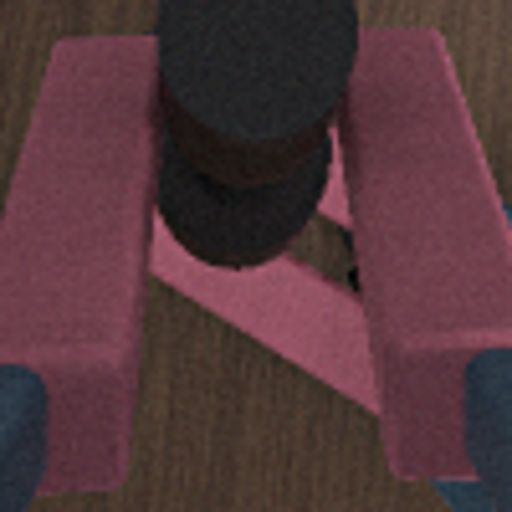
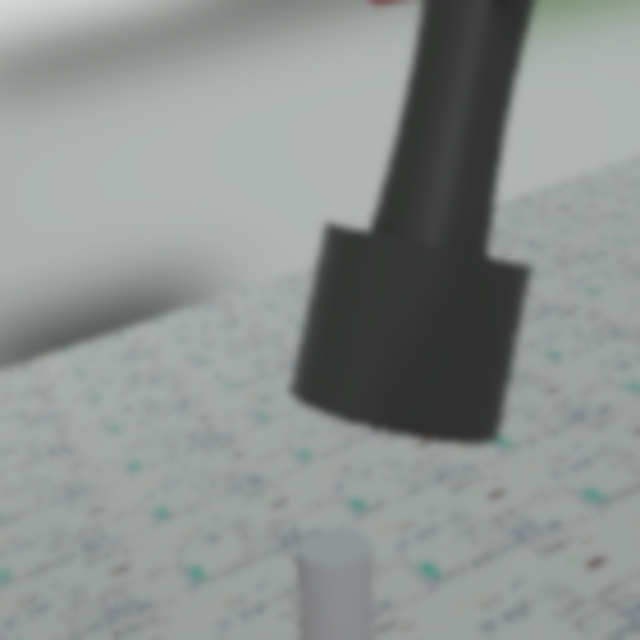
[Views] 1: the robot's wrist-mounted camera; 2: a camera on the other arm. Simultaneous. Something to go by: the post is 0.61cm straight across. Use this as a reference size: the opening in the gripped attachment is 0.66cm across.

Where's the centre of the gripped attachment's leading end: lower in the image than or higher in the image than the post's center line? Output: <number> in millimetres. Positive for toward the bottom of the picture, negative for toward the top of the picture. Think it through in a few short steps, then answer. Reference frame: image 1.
Leading end at x=236, y=169, post at x=219, y=205
Gap along the axis ≈ 10.3 mm
Pushed straight on, it lands at x=226, y=152
Its miss has a component of 52.5 px toward the top of the picture
Scale that way ≈ 10.44 px/mm
Offset = 52.5 / 10.44 = 5.0 mm
Final answer: -5.0

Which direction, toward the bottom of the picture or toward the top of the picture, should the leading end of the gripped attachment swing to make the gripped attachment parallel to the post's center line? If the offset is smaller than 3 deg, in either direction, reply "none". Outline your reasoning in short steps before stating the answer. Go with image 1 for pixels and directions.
Leading end at x=236, y=169
50 mm back along its center line: x=252, y=55
If it were straight, that would be at x=318, y=304
The difference has a component of 243.1 px toward the top of the picture
At about 16.62 px/mm, that's 243.1 / 16.62 = 14.6 mm
Its tail end leans asin(14.6 / 50) = 17° that way, so its leading end points toward the bottom of the picture
Final answer: Up
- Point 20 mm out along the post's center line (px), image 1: x=239, y=248
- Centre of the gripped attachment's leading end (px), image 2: x=392, y=415
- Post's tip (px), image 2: x=335, y=546
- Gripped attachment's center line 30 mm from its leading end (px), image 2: x=466, y=57
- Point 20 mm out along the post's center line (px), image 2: x=331, y=306
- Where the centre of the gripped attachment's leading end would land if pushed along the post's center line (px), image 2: x=393, y=535
